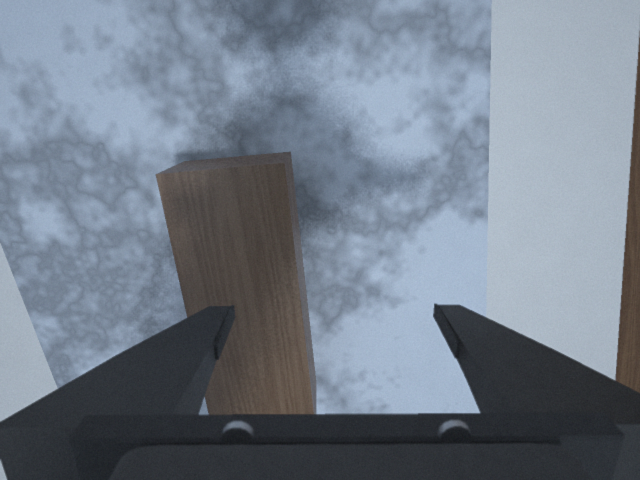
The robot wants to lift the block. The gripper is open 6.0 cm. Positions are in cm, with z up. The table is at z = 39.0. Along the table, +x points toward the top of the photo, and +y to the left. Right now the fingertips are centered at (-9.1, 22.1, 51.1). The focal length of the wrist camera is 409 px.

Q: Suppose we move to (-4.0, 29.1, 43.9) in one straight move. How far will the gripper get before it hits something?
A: All the way

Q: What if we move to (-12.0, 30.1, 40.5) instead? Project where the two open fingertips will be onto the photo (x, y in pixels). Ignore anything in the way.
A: (136, 266) and (241, 265)

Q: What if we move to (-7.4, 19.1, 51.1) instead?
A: (335, 259) and (543, 258)

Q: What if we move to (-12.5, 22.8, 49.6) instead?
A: (232, 373) and (396, 372)

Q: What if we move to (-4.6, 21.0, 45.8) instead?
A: (282, 141) and (436, 140)
